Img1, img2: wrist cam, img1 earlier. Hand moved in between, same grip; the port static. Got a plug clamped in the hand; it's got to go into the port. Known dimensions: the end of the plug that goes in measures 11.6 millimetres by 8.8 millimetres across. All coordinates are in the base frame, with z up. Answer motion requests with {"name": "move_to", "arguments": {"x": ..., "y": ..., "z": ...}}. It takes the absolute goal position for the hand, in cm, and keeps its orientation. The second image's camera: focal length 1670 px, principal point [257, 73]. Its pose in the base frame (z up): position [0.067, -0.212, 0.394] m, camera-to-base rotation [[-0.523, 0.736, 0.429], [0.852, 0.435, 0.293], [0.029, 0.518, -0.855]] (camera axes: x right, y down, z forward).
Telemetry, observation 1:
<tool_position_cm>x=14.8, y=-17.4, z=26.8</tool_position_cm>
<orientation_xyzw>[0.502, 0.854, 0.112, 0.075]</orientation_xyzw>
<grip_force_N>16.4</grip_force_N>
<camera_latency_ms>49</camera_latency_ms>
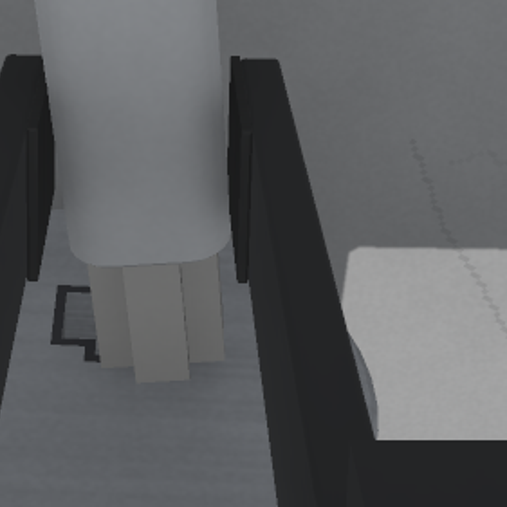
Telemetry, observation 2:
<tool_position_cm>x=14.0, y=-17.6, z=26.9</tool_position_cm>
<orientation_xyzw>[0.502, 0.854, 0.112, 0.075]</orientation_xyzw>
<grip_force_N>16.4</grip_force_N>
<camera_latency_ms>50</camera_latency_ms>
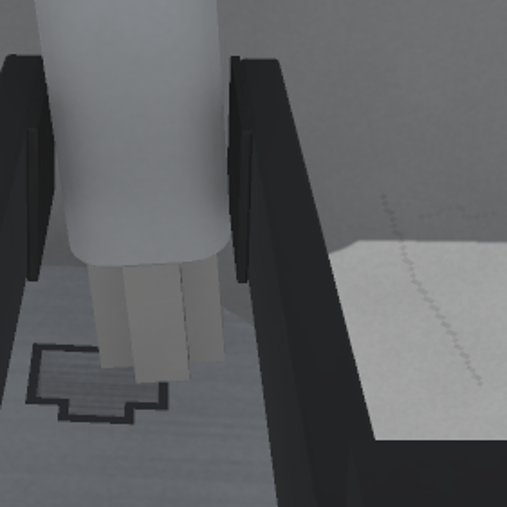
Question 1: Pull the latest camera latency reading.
50 ms
